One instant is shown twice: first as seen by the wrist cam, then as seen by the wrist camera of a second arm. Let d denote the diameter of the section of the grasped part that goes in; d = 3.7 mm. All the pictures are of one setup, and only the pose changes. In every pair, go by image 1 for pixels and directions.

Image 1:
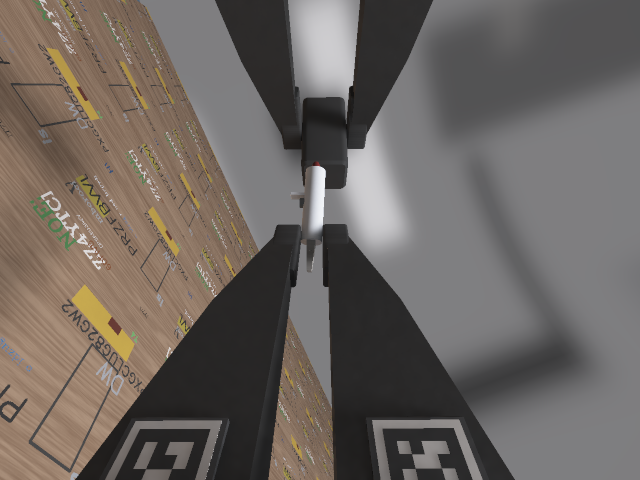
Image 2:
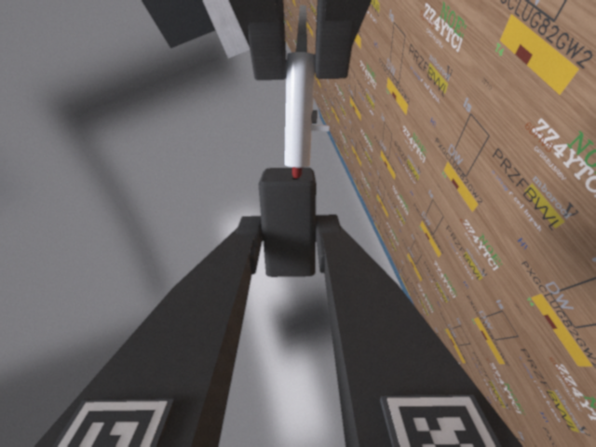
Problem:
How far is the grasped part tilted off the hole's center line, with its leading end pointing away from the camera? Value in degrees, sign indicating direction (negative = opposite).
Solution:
-5
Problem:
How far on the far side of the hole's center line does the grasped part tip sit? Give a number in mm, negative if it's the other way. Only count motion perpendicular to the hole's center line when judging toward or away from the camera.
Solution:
-10
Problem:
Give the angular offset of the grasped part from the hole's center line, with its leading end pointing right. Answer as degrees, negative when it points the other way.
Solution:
3
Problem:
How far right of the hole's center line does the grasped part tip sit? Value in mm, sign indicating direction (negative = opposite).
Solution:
0
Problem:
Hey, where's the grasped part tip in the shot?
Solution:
[316, 163]
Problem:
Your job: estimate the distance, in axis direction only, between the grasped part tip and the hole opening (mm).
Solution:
4

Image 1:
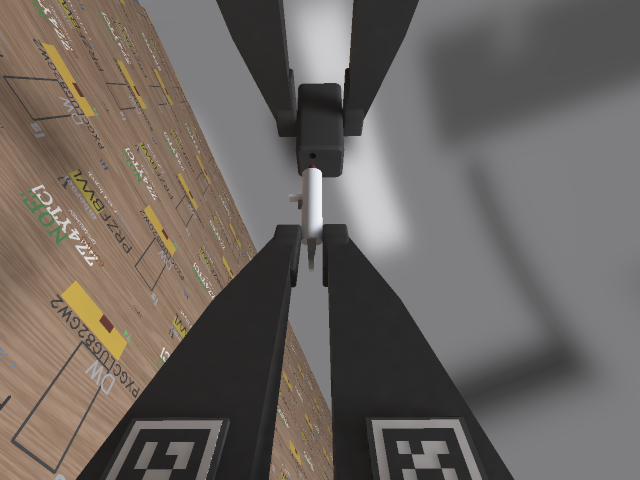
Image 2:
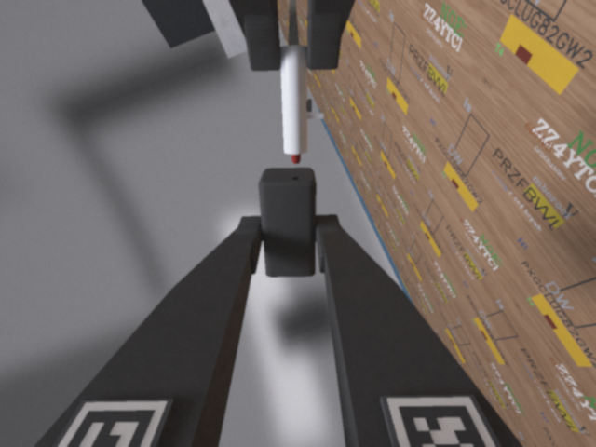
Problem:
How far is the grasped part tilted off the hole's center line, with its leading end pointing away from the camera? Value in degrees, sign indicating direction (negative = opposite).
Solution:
-1
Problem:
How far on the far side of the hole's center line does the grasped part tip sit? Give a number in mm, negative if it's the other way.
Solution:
0
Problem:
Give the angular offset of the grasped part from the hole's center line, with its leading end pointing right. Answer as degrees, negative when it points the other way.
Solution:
0
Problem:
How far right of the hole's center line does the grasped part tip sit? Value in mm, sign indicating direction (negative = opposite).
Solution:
0
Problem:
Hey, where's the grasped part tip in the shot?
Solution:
[312, 166]
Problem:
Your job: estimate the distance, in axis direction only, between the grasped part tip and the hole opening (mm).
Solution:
6
